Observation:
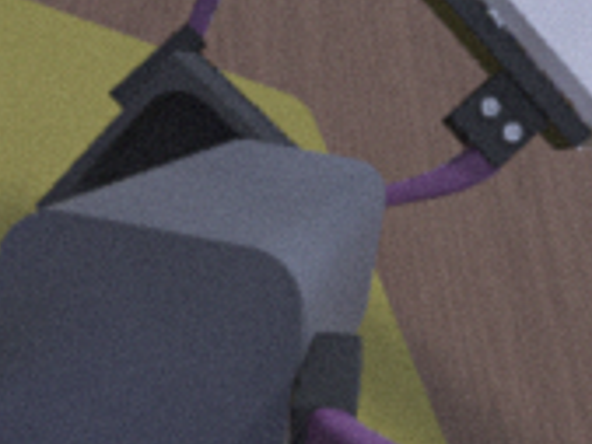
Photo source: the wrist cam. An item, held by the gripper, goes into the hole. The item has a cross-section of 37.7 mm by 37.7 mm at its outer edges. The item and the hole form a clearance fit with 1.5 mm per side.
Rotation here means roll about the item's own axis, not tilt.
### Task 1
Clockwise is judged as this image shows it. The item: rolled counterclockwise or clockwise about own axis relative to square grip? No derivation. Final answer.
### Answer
Clockwise
